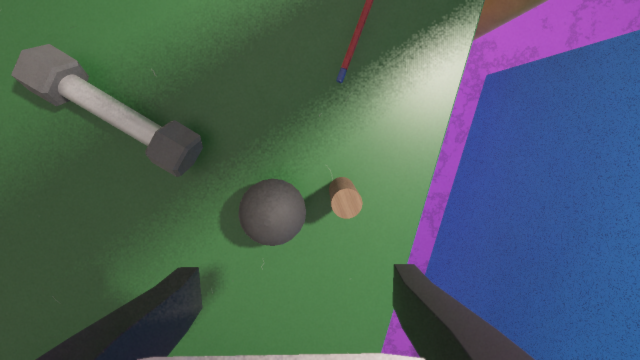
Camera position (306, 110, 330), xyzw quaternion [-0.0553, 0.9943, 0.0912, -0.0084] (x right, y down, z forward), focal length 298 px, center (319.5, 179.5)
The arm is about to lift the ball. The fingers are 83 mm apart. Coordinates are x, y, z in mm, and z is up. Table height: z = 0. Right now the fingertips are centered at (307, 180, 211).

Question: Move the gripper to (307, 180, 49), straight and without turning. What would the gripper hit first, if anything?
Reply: The ball
